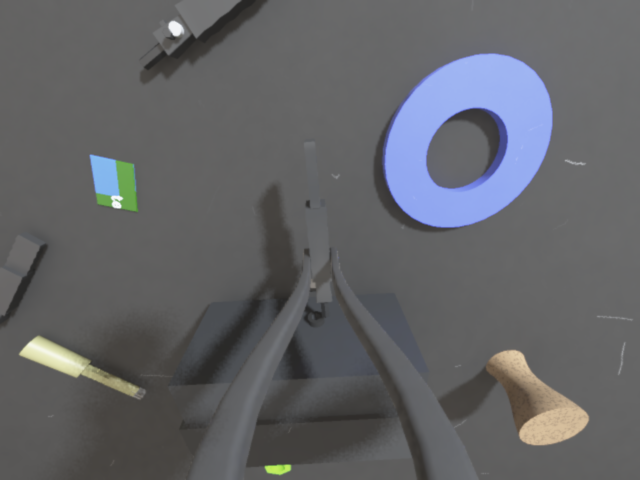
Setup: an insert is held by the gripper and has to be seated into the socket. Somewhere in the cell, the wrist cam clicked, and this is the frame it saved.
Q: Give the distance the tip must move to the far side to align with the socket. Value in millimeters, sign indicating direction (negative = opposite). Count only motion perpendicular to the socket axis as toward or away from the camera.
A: 2

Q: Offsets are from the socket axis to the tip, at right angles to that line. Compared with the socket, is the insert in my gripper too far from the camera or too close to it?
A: It's too close to the camera.

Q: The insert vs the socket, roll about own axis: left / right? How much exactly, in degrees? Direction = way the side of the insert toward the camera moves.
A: Can't tell exactly from this view: somewhere between 11° left and 29° right. A closer look or another angle would help.

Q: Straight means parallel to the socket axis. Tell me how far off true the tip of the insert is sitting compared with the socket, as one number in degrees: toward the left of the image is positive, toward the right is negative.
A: -2°

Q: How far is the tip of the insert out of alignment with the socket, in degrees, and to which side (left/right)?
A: 2 degrees, right

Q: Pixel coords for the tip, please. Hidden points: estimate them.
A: [325, 315]

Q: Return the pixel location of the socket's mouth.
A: [316, 316]

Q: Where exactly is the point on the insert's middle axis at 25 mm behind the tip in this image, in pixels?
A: [321, 270]

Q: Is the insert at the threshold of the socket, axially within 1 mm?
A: No

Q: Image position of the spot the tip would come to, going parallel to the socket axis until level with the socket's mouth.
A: [325, 319]
